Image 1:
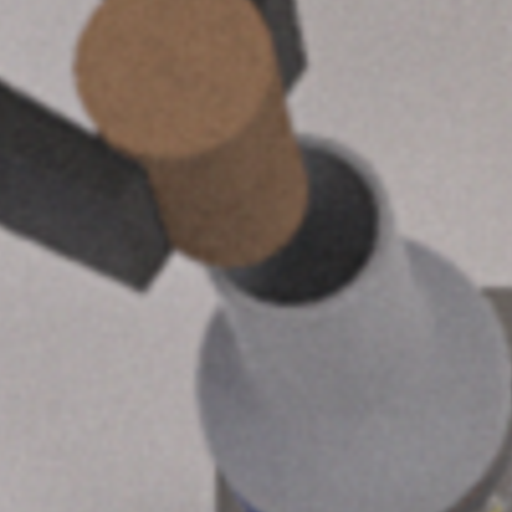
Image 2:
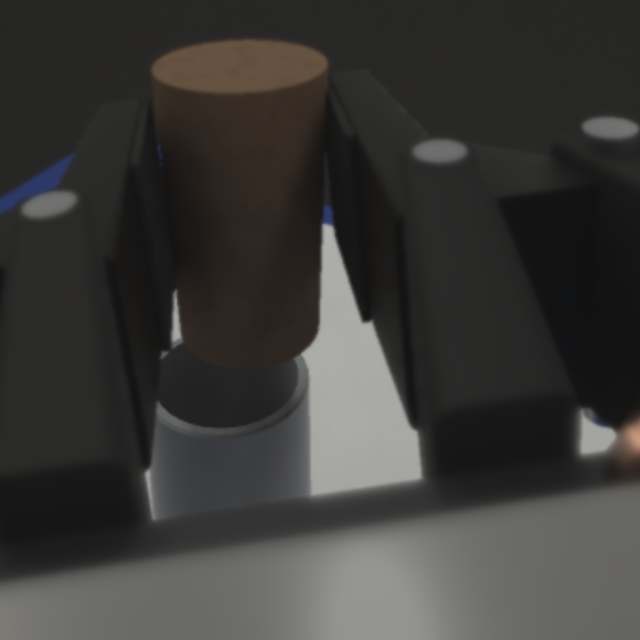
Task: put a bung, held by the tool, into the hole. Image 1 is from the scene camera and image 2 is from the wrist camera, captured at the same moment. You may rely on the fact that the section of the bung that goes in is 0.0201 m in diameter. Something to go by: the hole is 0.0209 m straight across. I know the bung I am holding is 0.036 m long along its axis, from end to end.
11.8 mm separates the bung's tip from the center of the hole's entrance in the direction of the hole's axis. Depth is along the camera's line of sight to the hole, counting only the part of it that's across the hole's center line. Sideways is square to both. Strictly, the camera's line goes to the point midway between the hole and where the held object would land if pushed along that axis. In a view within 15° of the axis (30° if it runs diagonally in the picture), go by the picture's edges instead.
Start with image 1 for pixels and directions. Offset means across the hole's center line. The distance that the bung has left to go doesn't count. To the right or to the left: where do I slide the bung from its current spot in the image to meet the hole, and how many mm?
To the right, 6 mm
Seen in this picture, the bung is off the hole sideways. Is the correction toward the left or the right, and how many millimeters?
Toward the right, 6 mm
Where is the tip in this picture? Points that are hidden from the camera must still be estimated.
(227, 192)
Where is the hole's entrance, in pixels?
(293, 225)
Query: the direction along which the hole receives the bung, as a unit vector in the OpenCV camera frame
[0.01, 0.23, 0.97]
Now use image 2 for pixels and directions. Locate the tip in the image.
(249, 323)
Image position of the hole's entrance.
(225, 375)
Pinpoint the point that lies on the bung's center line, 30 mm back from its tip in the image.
(241, 113)
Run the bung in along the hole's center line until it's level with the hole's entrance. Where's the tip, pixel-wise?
(252, 396)
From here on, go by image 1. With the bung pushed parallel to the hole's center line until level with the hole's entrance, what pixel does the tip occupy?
(243, 229)
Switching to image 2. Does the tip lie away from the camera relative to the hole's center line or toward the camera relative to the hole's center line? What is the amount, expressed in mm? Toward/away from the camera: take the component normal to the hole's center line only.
Toward, 5 mm
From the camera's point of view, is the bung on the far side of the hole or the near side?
The near side
